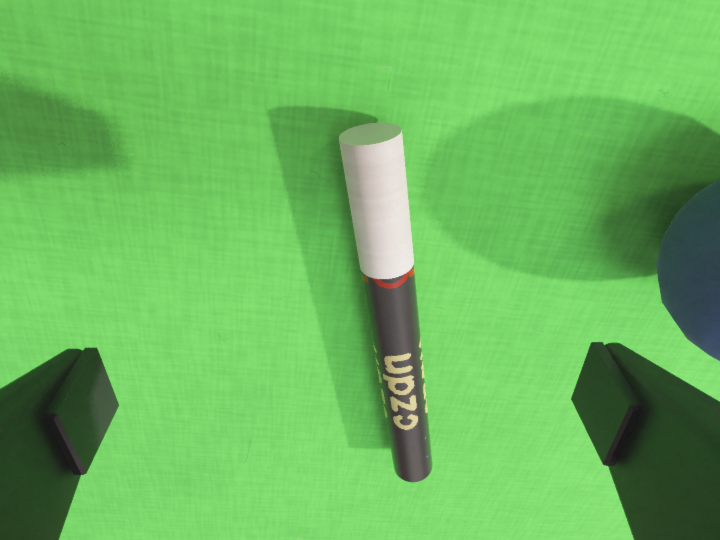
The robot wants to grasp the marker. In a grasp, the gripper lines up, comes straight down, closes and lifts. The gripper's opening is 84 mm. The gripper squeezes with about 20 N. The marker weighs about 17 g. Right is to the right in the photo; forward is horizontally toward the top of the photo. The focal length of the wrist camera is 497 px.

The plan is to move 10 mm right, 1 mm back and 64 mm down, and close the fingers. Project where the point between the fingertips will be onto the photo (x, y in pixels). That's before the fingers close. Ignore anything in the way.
(382, 213)

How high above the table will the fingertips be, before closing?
5 mm

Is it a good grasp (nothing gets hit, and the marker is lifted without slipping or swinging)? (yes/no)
yes

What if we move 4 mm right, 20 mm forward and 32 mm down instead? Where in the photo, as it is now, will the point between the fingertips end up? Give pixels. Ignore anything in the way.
(364, 195)

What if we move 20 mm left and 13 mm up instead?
(220, 435)

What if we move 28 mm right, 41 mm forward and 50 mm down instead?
(471, 66)

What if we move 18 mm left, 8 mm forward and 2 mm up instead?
(238, 347)
